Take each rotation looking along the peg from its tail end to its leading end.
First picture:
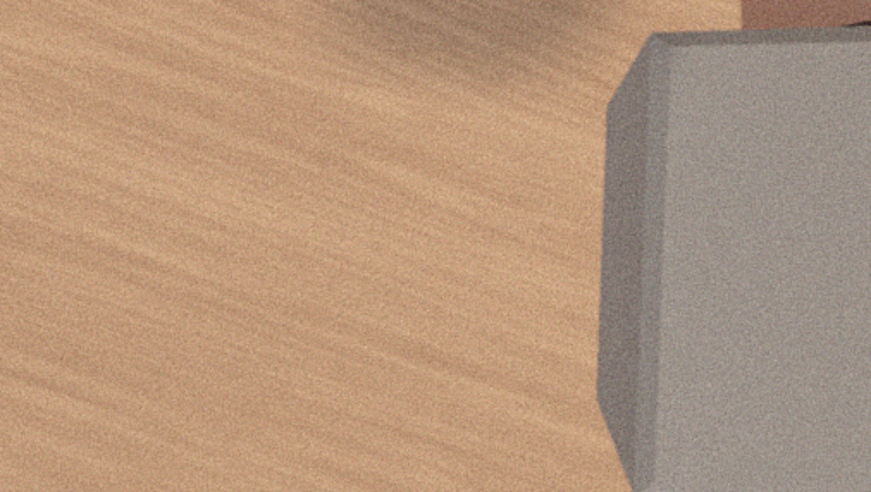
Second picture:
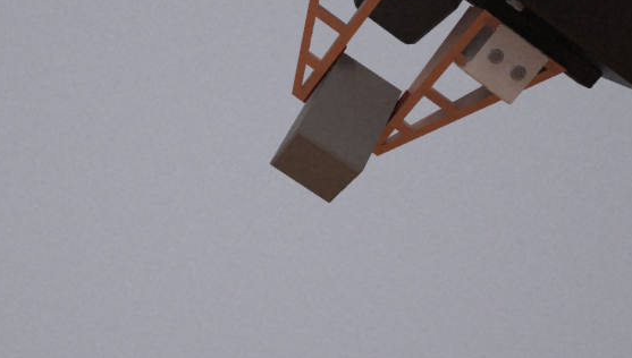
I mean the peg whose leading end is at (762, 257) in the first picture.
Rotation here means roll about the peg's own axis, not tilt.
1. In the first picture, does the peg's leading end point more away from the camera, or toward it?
Away
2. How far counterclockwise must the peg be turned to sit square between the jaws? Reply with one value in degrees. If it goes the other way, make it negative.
2
